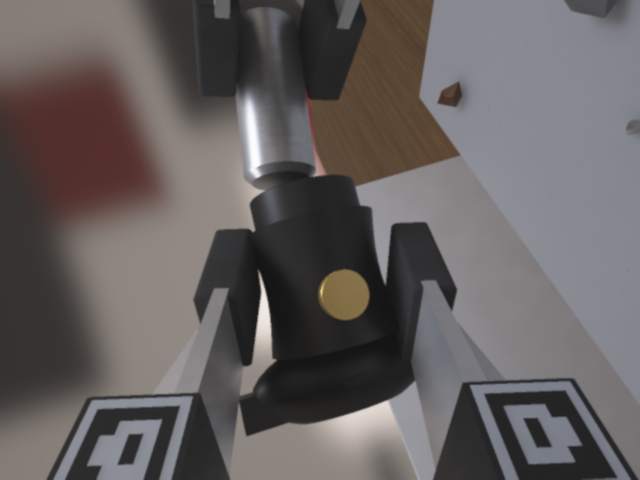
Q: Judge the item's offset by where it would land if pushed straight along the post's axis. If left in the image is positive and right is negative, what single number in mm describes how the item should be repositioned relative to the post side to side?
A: +5 mm
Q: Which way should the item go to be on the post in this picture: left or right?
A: left
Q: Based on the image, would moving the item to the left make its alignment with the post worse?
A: No
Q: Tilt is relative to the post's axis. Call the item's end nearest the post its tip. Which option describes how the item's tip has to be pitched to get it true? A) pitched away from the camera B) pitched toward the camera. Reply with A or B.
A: A
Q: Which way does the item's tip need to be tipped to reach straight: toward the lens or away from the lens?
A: Away from the lens, by 2°.
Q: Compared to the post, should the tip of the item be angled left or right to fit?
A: Right.
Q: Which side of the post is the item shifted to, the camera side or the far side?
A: The far side, 3 mm.
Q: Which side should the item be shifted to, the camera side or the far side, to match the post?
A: The camera side, 3 mm.
